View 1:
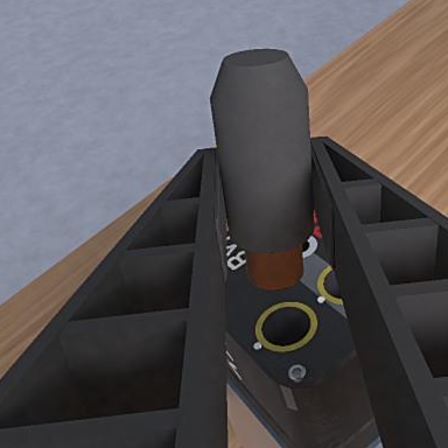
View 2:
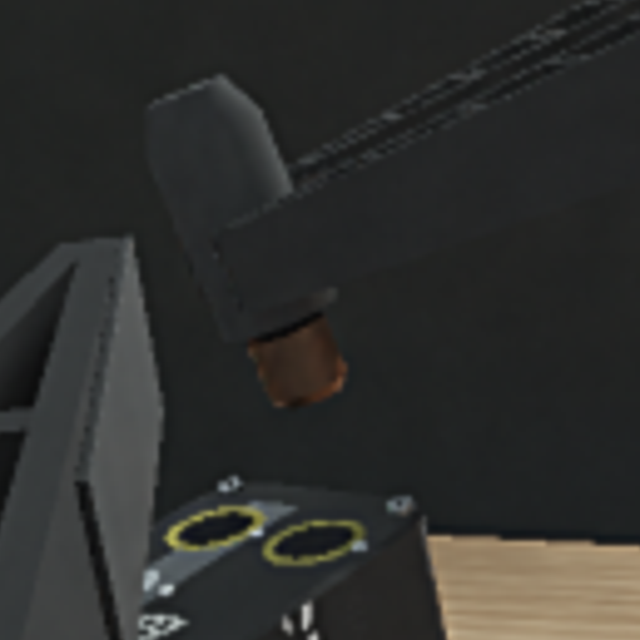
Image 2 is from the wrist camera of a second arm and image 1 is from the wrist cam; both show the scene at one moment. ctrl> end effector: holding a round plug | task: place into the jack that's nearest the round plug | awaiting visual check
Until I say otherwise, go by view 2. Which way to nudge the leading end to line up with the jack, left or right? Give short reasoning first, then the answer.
Leading end at (313, 396), jack at (314, 541)
Gap along the axis ≈ 23.8 mm
Pushed straight in, it lands at (341, 528)
Its miss has a component of 29.9 px right
Scale that way ≈ 6.01 px/mm
Offset = 29.9 / 6.01 = 5.0 mm
Answer: Left
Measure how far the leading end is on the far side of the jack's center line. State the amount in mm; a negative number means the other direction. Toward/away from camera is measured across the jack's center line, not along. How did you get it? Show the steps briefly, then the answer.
View 2: leading end at (313, 396), jack at (314, 541)
View 1: leading end at (276, 279), jack at (286, 325)
Let g be the gap along the axis, d the offset away from view 2's camera, and s the offset to the right in view 2
s ≈ 5.0 mm
In view 2 it looks 23.2 mm out along the axis: 0.93 g + 0.38 d = 23.2
In view 1 it looks 0.9 mm across the axis (right is positive): 0.93 d - 0.38 s = 0.9
Solving: g = 23.7 mm, d = 3.0 mm
Answer: 3.0
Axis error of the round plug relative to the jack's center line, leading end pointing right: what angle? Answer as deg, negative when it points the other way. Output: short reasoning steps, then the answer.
Leading end at (313, 396)
50 mm back along its center line: (190, 103)
If it were straight, that would be at (247, 90)
The difference has a component of 59.1 px left
At about 6.53 px/mm, that's 59.1 / 6.53 = 9.1 mm
Its back end leans asin(9.1 / 50) = 10° that way, so its leading end points right
Answer: 10
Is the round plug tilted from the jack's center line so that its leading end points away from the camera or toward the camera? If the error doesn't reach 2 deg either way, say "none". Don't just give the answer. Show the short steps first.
If it were straight, the round plug would be seen about 72° from end-on
It's seen about 78° from end-on
Its back end leans 78 - 72 = 6° away from the camera, so its leading end points toward the camera
Answer: Toward
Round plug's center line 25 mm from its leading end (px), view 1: (267, 185)
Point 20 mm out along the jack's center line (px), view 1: (270, 275)
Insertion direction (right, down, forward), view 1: [0.20, 0.73, 0.65]
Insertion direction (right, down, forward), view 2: [0.17, 0.91, 0.38]
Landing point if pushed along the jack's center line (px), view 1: (294, 340)
